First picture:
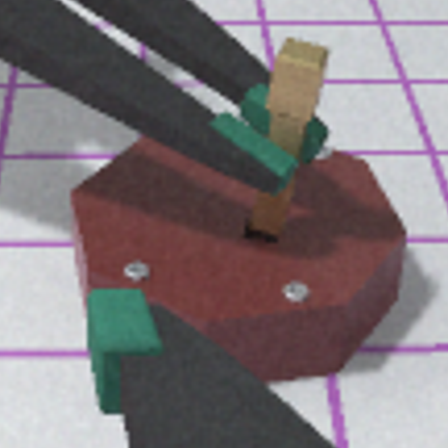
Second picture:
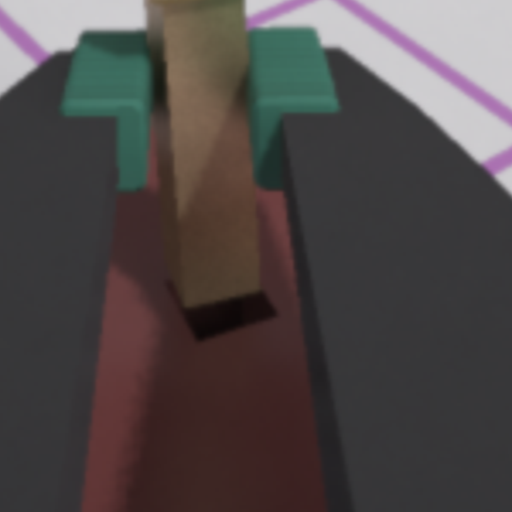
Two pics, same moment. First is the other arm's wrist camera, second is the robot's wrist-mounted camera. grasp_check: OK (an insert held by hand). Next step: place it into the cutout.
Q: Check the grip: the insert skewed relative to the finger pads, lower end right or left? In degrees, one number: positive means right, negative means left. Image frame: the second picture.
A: 2.7
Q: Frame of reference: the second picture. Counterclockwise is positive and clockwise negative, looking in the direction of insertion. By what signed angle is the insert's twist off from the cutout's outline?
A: -6.5°
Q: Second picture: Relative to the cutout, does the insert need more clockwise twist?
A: No.
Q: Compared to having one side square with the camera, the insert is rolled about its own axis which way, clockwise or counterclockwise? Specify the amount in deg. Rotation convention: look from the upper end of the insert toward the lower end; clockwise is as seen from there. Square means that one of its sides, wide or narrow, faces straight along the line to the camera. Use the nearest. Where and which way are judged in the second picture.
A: counterclockwise, 14.1°
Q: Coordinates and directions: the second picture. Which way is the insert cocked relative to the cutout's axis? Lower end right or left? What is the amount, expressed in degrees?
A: right, 2.7°
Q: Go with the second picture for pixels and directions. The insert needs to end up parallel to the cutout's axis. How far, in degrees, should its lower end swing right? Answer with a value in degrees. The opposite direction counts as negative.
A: -2.7
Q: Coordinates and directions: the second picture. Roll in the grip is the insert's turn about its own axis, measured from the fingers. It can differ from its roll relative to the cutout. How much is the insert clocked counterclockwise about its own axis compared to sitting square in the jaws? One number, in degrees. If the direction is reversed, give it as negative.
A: 15.7
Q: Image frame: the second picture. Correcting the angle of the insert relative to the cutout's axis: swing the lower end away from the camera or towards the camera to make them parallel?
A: away
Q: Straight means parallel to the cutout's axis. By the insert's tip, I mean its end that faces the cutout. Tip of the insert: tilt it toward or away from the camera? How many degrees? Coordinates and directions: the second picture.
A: Away, 6.7°
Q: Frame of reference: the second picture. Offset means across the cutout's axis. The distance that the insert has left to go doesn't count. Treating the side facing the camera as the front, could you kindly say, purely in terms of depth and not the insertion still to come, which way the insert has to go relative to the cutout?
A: Toward the front
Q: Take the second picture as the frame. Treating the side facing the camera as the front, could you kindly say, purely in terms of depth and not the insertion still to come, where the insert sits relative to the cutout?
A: Behind it
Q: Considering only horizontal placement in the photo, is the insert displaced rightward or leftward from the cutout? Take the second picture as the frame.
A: It's displaced leftward.
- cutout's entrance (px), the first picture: (262, 230)
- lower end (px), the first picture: (268, 223)
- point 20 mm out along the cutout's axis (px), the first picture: (266, 159)
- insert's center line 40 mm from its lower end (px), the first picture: (298, 76)
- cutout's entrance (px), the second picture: (220, 298)
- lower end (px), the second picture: (211, 275)
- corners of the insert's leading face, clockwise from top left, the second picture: (164, 261), (237, 245), (260, 290), (184, 308)
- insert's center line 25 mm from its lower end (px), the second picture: (196, 46)
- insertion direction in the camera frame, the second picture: [0.01, 0.86, 0.51]
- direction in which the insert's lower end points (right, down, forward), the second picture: [0.05, 0.91, 0.40]
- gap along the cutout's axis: 2.1 mm
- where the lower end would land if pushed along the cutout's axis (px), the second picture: (211, 291)
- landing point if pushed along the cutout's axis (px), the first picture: (267, 230)
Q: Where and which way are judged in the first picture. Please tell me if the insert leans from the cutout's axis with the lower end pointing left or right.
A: left
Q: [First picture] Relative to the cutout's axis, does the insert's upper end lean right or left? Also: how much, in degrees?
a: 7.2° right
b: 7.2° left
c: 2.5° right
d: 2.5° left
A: a
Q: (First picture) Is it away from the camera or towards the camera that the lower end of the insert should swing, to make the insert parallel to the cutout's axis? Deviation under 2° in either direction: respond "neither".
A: neither
